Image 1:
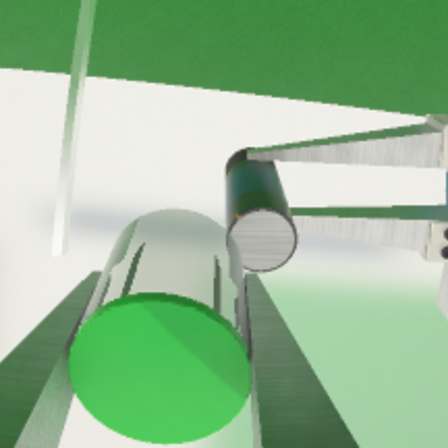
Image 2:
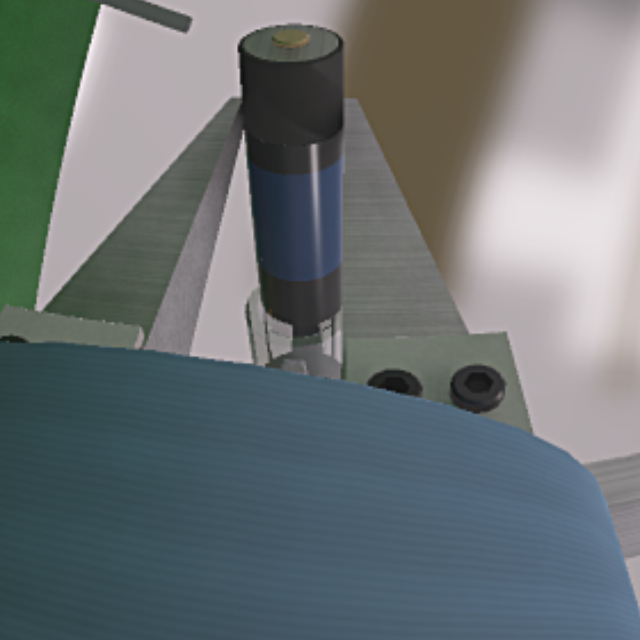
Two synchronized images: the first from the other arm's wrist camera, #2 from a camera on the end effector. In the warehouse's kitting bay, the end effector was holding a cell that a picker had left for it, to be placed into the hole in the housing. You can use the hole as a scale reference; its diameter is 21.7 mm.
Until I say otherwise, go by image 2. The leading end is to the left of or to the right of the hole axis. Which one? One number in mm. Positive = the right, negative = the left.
1.3

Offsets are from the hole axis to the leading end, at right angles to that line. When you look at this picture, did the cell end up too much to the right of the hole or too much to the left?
right

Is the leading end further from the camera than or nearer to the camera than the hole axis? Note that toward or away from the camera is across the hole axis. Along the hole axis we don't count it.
nearer

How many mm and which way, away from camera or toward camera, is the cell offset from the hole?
23.1 mm toward the camera.

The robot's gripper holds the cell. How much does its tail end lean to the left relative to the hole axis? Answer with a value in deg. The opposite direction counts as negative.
0
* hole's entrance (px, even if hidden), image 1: (176, 270)
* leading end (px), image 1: (262, 241)
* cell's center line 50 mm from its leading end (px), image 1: (253, 187)
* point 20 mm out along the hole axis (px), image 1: (181, 238)
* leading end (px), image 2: (302, 297)
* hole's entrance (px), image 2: (298, 307)
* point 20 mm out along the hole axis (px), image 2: (295, 261)
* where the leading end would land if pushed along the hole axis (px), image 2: (306, 364)
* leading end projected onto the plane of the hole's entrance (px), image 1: (269, 286)

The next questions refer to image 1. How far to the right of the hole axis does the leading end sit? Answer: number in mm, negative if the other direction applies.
22.6

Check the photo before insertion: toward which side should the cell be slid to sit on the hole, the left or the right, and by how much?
The left, 22.6 mm

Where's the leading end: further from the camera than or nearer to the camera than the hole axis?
further

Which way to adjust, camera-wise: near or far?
Near.
